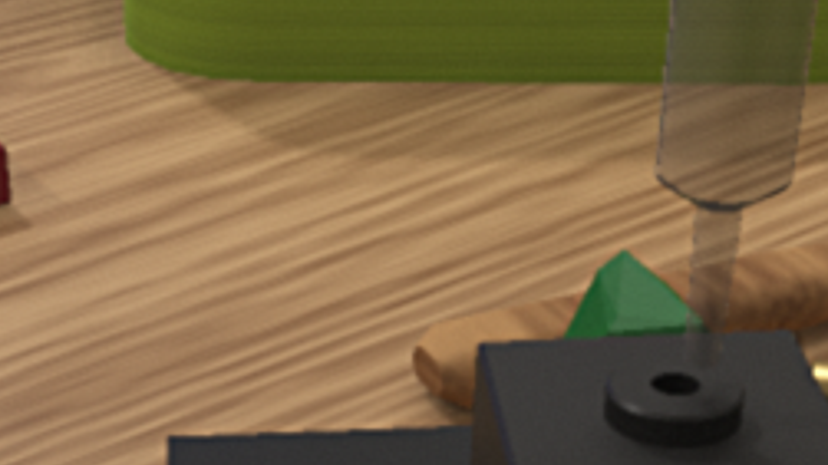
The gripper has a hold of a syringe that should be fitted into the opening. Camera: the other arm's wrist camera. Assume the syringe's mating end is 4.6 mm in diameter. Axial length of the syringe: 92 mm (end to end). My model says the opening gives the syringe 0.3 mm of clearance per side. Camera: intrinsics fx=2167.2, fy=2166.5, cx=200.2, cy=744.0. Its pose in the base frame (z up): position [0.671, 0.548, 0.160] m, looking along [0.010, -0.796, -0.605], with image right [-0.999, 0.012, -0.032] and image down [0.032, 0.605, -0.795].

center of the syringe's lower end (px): (701, 360)
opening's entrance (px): (675, 384)
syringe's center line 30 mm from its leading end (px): (735, 75)
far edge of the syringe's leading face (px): (702, 352)
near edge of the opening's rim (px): (674, 396)
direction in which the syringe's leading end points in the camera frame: [0.03, 0.80, 0.61]
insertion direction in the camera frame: [0.03, 0.80, 0.61]
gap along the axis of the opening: 3.4 mm
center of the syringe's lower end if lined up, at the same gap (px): (679, 355)
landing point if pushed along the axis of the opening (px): (697, 389)

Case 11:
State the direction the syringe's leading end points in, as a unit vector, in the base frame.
[0.00, 0.00, -1.00]

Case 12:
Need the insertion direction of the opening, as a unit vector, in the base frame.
[0.00, 0.00, -1.00]

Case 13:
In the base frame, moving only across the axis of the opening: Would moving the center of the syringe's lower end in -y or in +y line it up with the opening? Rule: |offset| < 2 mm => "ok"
ok

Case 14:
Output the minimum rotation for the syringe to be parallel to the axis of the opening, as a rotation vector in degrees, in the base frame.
[0, 0, 0]

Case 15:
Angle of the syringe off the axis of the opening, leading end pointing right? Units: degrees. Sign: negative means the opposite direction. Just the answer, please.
0

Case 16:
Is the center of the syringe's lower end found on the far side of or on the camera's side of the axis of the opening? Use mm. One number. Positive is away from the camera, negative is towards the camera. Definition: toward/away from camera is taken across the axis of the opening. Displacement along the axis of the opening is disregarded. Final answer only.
-0.8

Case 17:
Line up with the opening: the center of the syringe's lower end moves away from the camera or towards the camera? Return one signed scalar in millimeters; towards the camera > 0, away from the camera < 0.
-0.8
